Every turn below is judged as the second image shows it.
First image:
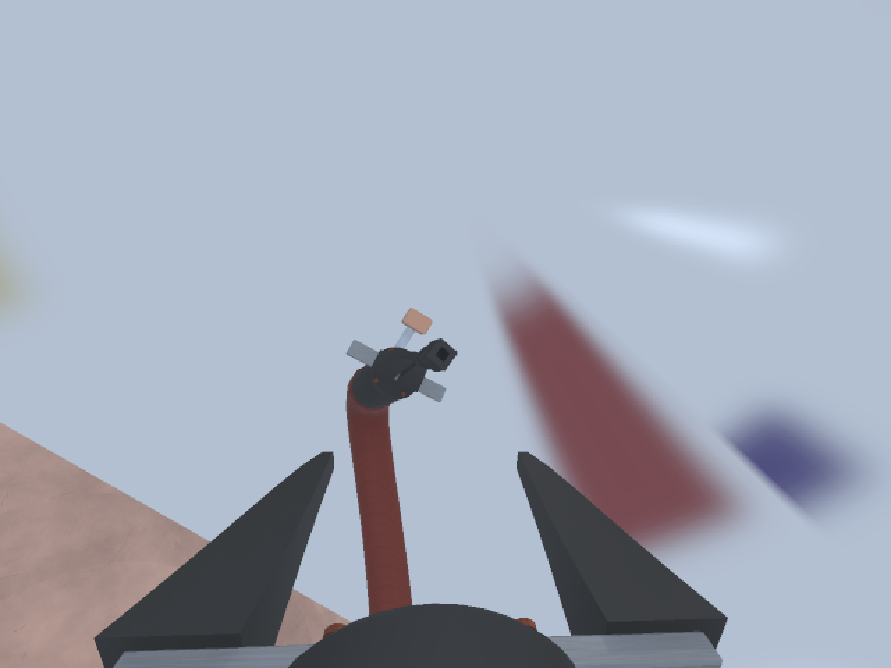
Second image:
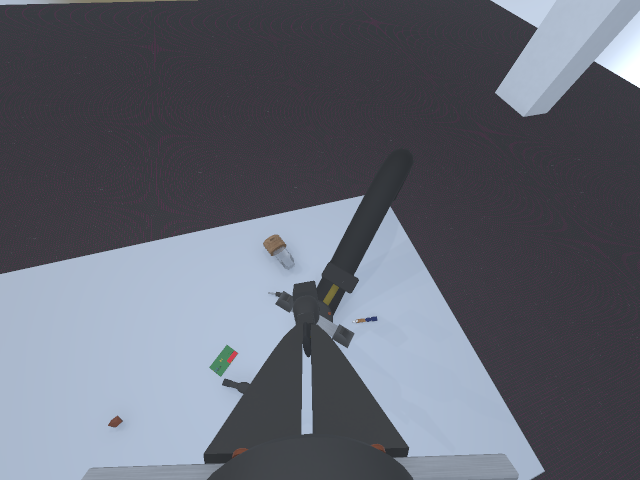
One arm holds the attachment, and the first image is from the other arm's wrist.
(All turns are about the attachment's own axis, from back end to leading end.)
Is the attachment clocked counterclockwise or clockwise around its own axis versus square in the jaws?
Counterclockwise
